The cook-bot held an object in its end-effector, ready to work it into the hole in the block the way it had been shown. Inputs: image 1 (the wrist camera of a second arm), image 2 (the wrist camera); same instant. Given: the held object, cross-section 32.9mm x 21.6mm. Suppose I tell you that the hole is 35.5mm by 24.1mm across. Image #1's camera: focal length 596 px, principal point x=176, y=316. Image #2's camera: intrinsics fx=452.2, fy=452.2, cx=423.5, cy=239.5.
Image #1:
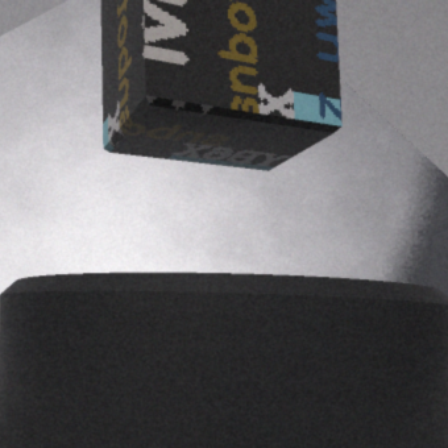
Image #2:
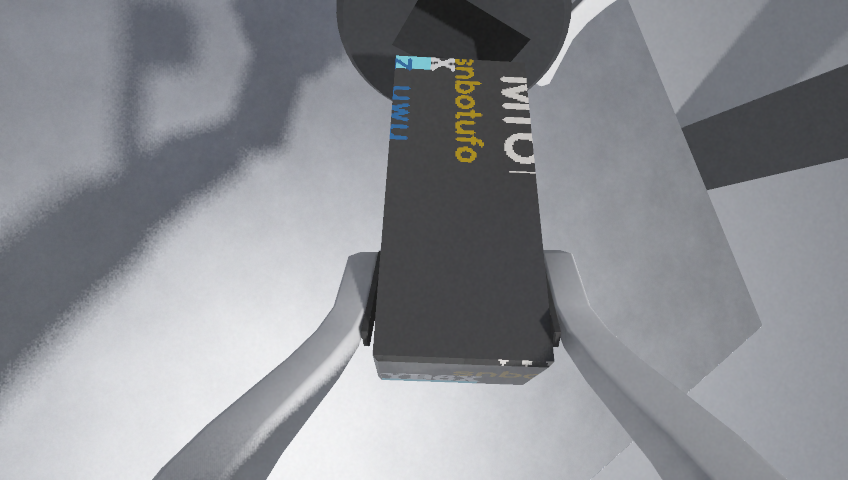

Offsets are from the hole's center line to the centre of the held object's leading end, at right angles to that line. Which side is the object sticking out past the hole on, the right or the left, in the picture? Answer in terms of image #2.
left
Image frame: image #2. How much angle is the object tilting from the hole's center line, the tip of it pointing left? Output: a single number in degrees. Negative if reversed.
1.1
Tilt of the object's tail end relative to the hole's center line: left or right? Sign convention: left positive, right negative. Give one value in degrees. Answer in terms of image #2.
-1.1
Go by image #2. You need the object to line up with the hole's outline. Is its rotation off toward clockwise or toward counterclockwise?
It's off toward counterclockwise.
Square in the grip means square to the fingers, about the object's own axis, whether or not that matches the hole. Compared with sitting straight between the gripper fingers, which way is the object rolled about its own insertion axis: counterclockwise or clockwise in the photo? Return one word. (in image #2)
clockwise
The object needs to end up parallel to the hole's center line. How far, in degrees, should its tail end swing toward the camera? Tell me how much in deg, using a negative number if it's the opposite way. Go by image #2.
4.6
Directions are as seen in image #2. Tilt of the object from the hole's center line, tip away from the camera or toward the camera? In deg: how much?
Toward, 4.6°
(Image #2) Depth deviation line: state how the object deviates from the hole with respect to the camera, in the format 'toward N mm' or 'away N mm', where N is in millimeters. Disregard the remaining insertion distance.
toward 2.7 mm
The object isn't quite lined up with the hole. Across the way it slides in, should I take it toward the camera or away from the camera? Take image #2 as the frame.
away
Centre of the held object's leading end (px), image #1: x=218, y=143
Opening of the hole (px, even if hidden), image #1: x=200, y=290
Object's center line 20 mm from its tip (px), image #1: x=214, y=26
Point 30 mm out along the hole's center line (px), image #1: x=206, y=111
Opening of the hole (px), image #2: x=460, y=42
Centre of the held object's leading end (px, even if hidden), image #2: x=456, y=88
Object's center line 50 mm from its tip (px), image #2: x=456, y=251
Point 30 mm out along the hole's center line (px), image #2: x=459, y=110
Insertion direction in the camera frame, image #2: [0.05, -0.85, 0.52]
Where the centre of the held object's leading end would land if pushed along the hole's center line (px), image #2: x=457, y=34
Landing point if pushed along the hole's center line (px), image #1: x=214, y=290
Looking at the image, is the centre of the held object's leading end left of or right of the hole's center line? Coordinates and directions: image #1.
Right
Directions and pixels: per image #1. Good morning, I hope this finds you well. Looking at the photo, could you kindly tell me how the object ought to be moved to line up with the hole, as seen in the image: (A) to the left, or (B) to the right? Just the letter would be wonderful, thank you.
A
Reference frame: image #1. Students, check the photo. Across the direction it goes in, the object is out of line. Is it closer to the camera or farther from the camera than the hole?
Closer
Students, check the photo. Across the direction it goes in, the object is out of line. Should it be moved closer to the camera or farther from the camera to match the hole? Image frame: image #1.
Farther
